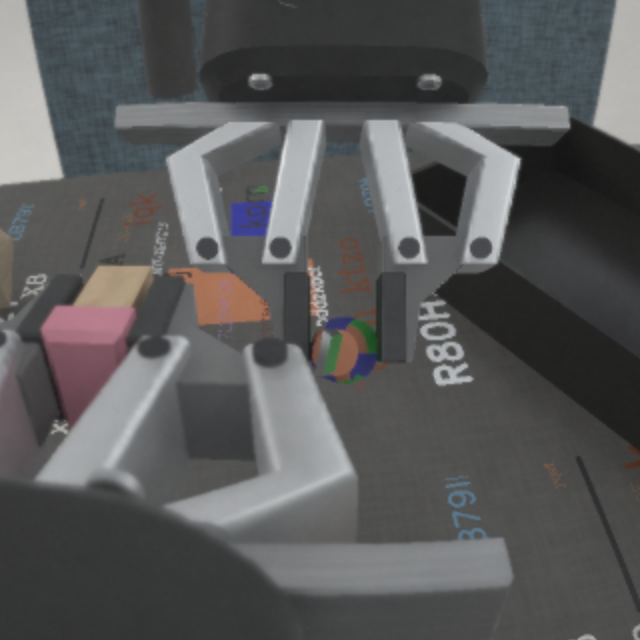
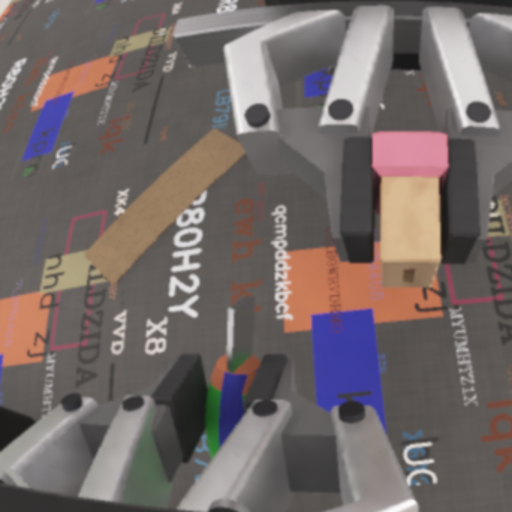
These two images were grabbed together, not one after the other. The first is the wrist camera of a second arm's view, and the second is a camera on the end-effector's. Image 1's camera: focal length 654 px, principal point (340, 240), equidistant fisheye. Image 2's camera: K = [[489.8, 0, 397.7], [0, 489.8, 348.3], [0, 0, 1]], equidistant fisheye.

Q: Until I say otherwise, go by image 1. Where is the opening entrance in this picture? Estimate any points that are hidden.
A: (132, 308)

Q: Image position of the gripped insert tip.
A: (322, 355)

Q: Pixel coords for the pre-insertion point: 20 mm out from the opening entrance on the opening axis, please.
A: (158, 257)

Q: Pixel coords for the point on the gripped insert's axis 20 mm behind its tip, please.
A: (339, 351)

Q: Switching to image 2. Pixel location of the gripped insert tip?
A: (241, 302)

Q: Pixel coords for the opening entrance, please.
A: (408, 276)

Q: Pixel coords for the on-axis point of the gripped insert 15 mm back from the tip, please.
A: (238, 367)

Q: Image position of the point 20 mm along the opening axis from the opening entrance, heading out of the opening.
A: (408, 390)

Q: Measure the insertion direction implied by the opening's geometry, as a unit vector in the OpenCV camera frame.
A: [0.00, -0.99, 0.12]

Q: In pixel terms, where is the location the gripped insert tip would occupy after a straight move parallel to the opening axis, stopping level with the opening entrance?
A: (242, 291)

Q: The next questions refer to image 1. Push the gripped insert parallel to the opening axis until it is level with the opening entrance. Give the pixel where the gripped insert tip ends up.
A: (322, 362)

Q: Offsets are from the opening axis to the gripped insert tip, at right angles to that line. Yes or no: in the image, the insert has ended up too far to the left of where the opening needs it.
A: No

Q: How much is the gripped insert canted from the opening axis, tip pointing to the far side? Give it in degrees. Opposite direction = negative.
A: -30

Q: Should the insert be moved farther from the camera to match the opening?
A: No

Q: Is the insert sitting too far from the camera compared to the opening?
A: Yes

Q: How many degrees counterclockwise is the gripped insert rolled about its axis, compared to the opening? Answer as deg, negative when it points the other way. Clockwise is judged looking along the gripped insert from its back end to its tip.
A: 10

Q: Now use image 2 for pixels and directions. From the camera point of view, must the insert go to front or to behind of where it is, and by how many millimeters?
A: To front, 15.6 mm

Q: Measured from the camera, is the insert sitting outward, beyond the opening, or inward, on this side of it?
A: Outward

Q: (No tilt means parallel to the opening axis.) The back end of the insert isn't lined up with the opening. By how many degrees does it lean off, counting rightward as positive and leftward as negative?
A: -5°

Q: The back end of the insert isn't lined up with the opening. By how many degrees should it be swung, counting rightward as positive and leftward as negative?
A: +5°

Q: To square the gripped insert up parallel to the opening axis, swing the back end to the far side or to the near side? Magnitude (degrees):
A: 34 deg to the near side

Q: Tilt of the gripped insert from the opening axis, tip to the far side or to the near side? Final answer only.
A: near side
